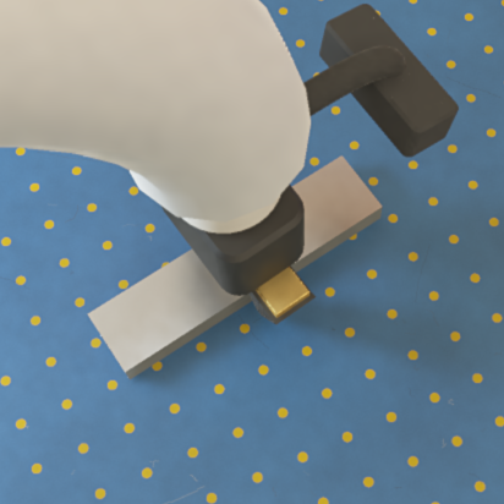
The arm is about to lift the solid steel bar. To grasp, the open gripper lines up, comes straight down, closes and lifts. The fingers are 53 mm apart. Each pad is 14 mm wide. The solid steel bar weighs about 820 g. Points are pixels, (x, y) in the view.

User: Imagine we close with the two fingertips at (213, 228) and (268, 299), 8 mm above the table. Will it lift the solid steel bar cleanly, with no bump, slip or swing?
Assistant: Yes.
